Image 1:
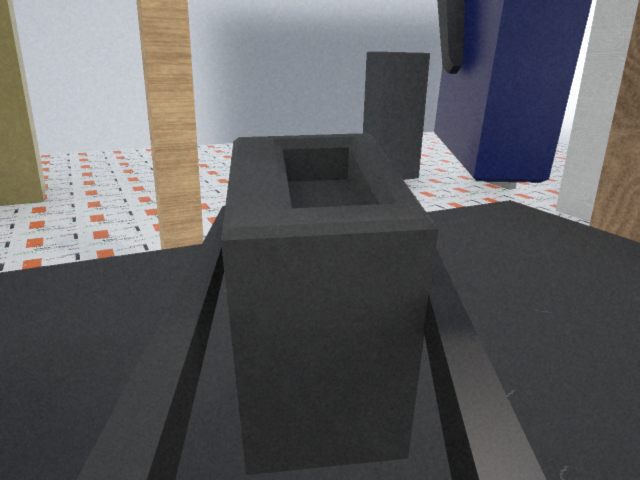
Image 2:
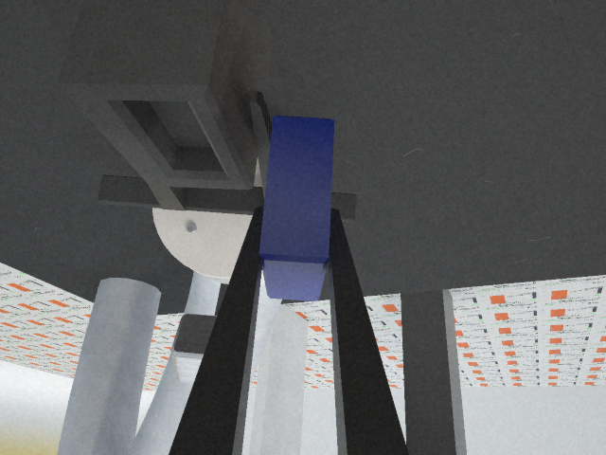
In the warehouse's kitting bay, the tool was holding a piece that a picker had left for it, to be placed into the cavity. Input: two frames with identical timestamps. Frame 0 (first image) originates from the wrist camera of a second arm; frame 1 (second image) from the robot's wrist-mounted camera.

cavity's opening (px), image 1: [325, 166]
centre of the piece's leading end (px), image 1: [482, 157]
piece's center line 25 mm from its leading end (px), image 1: [504, 29]
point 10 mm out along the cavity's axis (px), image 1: [325, 118]
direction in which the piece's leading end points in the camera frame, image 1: [-0.03, 0.90, 0.44]
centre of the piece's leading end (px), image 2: [302, 153]
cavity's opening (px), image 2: [177, 146]
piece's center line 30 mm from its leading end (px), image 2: [294, 263]
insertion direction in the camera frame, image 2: [0.08, -0.93, 0.34]
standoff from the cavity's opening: 0.9 mm
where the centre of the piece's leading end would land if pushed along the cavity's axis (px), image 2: [302, 150]
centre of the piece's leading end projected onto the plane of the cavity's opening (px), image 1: [481, 161]
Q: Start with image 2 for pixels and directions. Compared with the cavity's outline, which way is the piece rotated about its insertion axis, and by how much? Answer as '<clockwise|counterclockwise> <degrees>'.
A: clockwise 6
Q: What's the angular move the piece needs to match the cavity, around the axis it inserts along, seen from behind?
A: 6 degrees counterclockwise
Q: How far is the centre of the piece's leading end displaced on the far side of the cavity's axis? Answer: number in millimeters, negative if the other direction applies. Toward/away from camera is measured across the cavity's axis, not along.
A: -9.2
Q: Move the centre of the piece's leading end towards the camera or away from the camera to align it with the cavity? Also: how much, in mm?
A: away, 9.2 mm
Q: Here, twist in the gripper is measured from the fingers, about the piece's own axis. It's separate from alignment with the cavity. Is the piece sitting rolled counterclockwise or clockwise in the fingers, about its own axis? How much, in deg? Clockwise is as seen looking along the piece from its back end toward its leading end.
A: 0 deg
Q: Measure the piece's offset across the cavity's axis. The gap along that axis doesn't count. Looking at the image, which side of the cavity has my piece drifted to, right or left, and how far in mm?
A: Right, 32.4 mm
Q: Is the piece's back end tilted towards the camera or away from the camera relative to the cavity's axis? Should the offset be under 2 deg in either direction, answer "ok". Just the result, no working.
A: towards
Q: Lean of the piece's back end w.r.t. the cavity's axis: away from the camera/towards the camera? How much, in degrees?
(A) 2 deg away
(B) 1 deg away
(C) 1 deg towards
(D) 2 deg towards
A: D
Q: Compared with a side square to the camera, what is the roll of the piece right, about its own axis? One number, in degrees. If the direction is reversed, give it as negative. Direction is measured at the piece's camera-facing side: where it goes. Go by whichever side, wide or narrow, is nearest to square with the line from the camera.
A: -1
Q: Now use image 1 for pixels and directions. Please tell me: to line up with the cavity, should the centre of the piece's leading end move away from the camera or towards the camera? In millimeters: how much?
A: towards, 9.4 mm
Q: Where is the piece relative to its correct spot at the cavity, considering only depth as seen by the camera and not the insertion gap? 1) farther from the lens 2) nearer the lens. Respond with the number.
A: 1
